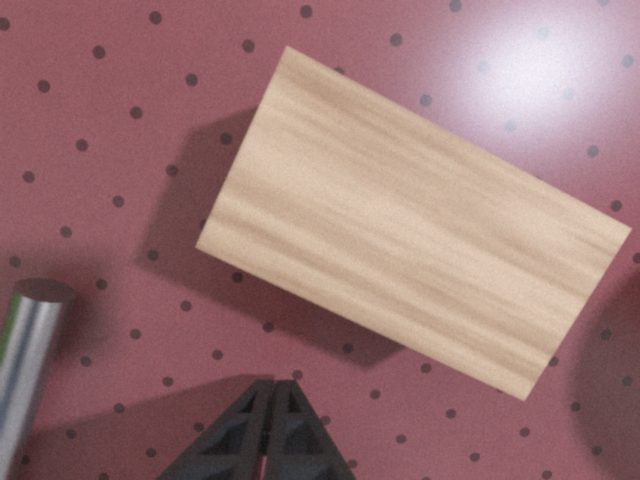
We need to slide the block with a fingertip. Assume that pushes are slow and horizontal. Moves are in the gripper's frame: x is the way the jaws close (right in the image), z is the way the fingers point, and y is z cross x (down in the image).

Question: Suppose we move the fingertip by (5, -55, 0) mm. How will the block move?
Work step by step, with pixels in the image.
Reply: The push goes from (276, 389) to (293, 210).
In the image, it goes mostly up.
The center of mass is at (392, 222). Projected to the push's height, it's at (384, 216).
The push's line passes left of the center of mass.
Pushing up, left of the center of mass, turns it clockwise.
Answer: It slides, and turns clockwise by about 25° (seen from above).

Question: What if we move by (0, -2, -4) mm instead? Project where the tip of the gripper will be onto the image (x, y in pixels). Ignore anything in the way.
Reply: (275, 388)

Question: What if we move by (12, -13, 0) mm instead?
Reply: (316, 348)
